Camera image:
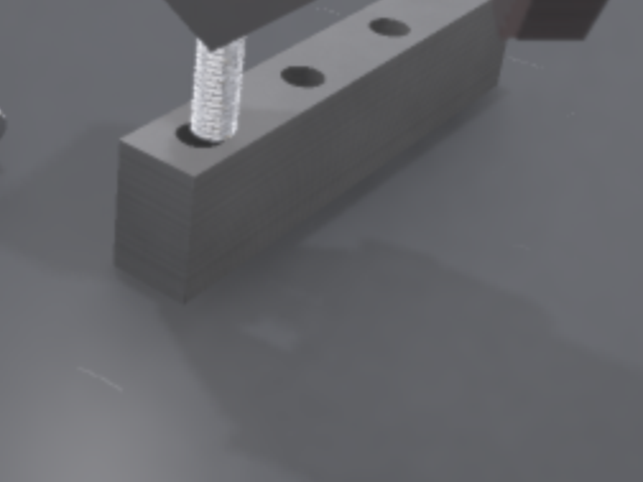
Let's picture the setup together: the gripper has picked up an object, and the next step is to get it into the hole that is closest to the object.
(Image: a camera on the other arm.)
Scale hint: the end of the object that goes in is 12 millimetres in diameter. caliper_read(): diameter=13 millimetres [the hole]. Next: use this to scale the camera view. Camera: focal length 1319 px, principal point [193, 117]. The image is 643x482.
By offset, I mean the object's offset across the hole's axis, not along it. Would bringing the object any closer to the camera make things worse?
No

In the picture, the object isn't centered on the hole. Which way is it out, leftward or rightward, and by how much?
Rightward, 3 mm

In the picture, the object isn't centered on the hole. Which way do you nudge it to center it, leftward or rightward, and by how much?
Leftward, 3 mm
